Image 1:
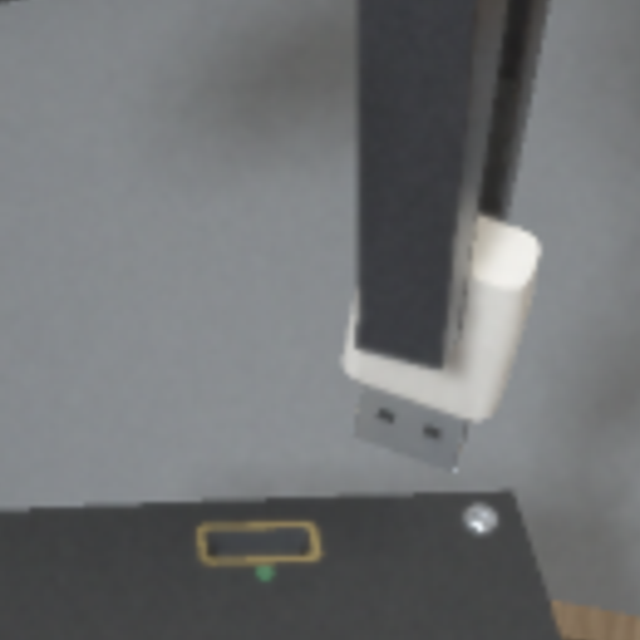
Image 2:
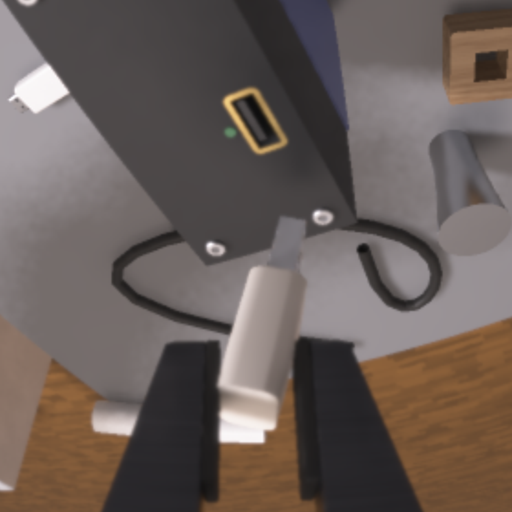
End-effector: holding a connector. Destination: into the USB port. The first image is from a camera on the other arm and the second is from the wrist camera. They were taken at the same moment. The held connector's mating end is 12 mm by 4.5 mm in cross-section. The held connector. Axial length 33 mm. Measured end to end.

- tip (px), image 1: [407, 440]
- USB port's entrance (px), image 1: [258, 542]
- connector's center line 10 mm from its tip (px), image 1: [421, 384]
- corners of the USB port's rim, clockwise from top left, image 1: [203, 530], [307, 526], [313, 555], [208, 559]
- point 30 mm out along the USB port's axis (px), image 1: [278, 337]
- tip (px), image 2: [291, 238]
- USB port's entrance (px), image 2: [256, 121]
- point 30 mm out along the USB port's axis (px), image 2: [247, 249]
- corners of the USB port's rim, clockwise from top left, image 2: [228, 101], [252, 91], [282, 141], [259, 149]
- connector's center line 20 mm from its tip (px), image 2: [267, 336]
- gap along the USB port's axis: 15.0 mm
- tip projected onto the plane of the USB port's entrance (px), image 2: [291, 180]
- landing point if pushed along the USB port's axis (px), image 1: [391, 538]
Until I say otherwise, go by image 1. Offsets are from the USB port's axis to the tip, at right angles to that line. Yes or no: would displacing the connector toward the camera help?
Yes
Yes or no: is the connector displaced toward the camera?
No
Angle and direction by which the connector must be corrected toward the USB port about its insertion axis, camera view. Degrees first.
27° counterclockwise
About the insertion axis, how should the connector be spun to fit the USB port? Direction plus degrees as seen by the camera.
CCW 27°
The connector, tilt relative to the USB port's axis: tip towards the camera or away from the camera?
away
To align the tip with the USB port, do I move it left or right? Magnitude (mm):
left, 15.2 mm
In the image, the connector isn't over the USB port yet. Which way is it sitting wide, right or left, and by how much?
Right, 15.2 mm
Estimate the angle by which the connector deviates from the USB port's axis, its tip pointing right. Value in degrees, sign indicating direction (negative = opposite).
-3
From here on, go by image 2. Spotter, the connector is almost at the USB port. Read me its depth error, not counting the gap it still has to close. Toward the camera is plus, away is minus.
-14.1 mm
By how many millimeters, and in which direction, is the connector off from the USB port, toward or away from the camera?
14.1 mm away from the camera
